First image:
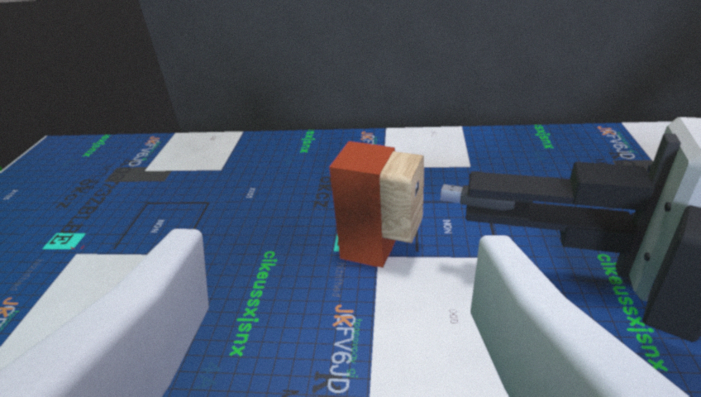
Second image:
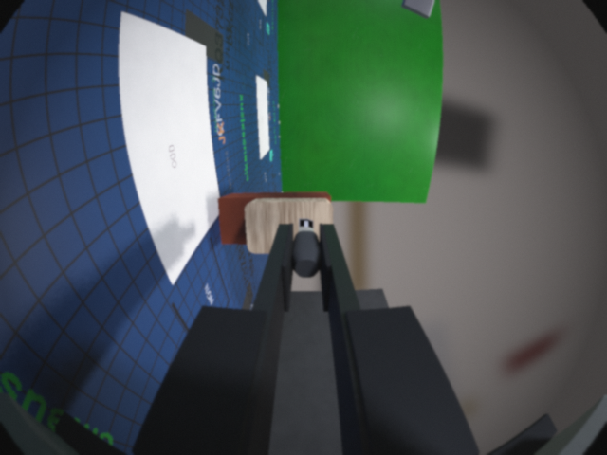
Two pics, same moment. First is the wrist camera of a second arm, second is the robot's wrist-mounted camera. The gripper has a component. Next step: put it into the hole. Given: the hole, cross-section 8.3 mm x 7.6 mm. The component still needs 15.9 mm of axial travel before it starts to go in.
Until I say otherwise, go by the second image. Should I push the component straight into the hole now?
Yes. It's lined up and straight, so slide it straight in.
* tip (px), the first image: (442, 191)
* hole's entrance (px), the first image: (417, 187)
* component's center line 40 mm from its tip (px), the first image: (510, 202)
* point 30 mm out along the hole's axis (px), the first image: (465, 195)
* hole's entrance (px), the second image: (306, 226)
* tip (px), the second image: (306, 233)
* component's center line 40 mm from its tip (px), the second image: (306, 265)
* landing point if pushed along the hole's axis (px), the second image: (306, 226)
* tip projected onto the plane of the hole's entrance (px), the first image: (417, 187)
